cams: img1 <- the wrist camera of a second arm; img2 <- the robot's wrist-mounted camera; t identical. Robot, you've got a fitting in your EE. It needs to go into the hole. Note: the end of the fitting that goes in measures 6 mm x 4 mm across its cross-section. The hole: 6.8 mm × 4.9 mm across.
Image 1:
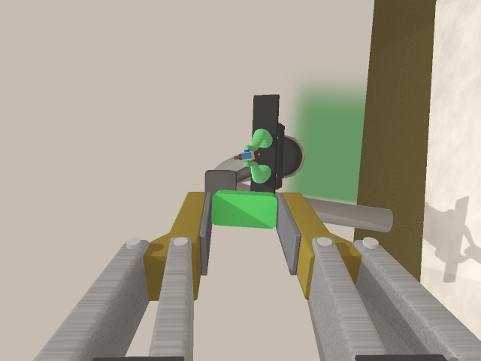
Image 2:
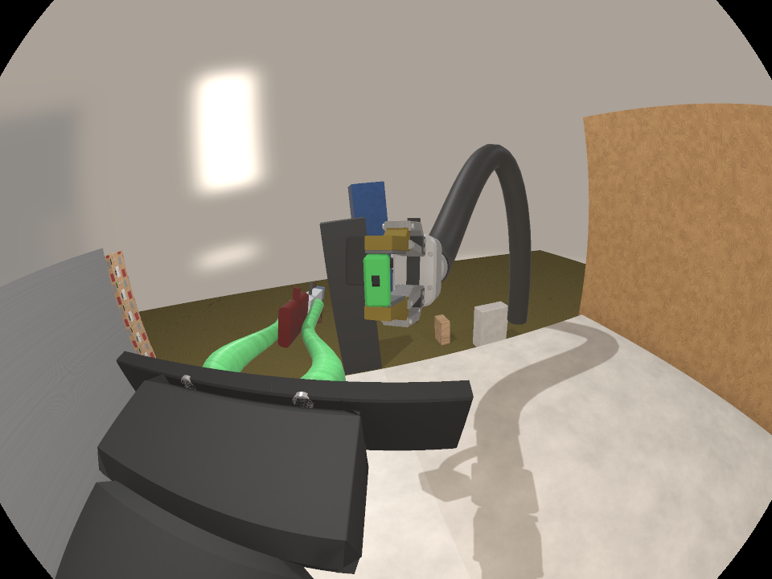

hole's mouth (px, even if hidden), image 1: (243, 203)
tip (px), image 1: (246, 155)
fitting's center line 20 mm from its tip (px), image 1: (247, 155)
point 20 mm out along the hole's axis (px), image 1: (245, 198)
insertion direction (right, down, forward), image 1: [-0.10, 0.10, -0.99]
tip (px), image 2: (320, 292)
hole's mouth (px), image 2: (375, 281)
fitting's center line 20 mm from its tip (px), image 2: (308, 303)
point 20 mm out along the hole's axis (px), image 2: (373, 289)
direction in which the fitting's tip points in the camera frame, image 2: [0.03, -0.24, 0.97]
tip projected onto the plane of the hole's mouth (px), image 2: (333, 279)
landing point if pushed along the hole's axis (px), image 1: (243, 155)
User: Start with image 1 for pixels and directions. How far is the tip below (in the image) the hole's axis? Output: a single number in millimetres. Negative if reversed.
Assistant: -25.8
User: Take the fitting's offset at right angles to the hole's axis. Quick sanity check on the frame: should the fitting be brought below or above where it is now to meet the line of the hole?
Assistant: Below
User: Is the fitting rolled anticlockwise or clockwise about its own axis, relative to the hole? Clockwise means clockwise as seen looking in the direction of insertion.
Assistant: clockwise
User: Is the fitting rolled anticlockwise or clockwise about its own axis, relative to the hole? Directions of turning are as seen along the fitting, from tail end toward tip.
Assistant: clockwise
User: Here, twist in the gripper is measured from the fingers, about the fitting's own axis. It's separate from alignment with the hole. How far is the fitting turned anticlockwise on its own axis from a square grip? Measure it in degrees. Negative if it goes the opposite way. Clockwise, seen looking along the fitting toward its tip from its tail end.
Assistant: -10
